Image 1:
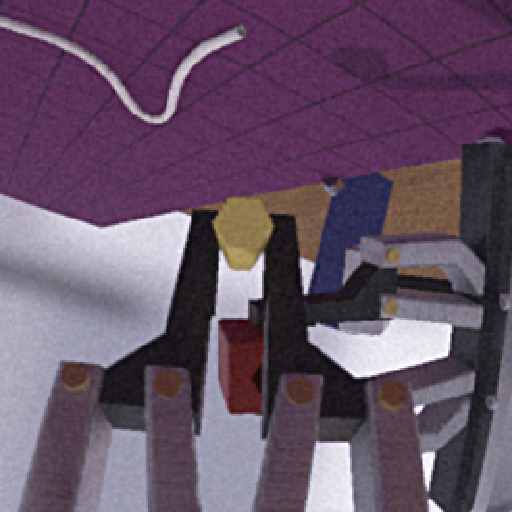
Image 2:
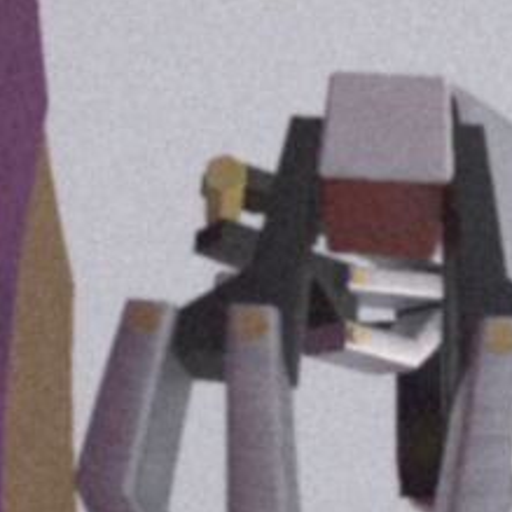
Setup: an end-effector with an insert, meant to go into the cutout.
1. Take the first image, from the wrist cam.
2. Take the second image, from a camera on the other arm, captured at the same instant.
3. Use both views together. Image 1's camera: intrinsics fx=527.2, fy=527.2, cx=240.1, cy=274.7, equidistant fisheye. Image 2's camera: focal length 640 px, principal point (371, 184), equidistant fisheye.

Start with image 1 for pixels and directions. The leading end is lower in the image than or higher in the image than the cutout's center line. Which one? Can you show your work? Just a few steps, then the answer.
Leading end at (241, 254), cutout at (269, 378)
Gap along the axis ≈ 2.2 mm
Pushed straight in, it lands at (240, 253)
Its miss has a component of 126.2 px toward the top of the picture
Scale that way ≈ 3.8 px/mm
Offset = 126.2 / 3.8 = 33.2 mm
Answer: Higher
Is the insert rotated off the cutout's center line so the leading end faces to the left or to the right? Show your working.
Leading end at (241, 254)
30 mm back along its center line: (242, 238)
If it were straight, that would be at (266, 274)
The difference has a component of 23.1 px to the left
At about 5.24 px/mm, that's 23.1 / 5.24 = 4.4 mm
Its back end leans asin(4.4 / 30) = 8° that way, so its leading end points to the right
Answer: Right
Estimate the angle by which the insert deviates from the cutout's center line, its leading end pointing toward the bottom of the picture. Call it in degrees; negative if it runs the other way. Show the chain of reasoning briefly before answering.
Leading end at (241, 254)
30 mm back along its center line: (242, 238)
If it were straight, that would be at (266, 274)
The difference has a component of 36.1 px toward the top of the picture
At about 5.28 px/mm, that's 36.1 / 5.28 = 6.8 mm
Its back end leans asin(6.8 / 30) = 13° that way, so its leading end points toward the bottom of the picture
Answer: 13
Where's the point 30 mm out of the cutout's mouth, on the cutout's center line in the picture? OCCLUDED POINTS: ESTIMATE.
(298, 426)
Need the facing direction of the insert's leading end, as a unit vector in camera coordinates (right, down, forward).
[0.00, 0.06, 1.00]
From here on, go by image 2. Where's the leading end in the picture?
(225, 172)
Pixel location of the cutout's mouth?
(383, 207)
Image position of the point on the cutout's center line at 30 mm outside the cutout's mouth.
(379, 277)
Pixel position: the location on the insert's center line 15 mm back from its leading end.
(223, 201)
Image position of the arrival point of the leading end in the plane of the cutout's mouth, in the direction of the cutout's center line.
(223, 166)
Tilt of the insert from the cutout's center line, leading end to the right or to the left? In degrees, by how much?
11 degrees right
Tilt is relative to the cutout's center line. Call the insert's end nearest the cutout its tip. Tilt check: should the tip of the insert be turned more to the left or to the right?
left
